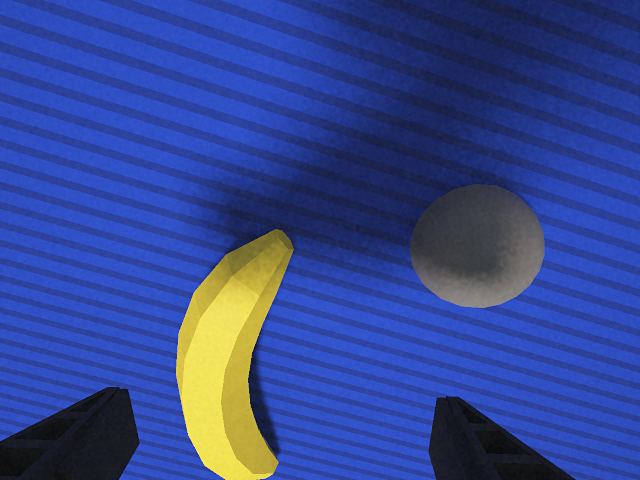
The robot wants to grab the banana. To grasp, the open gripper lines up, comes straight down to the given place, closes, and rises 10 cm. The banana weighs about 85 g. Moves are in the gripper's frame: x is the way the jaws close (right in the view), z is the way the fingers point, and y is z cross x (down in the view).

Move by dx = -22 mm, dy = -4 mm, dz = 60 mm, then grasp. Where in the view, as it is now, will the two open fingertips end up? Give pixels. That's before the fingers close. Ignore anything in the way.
[156, 285] and [335, 289]

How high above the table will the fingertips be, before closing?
26 mm

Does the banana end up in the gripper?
No.
